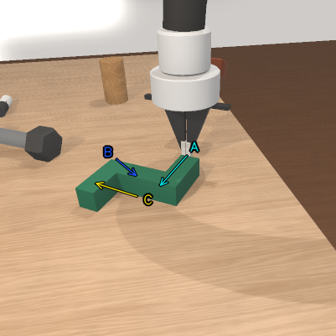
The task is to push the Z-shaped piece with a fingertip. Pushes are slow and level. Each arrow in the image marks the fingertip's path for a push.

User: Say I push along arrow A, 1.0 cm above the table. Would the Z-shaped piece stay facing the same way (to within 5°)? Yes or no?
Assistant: No
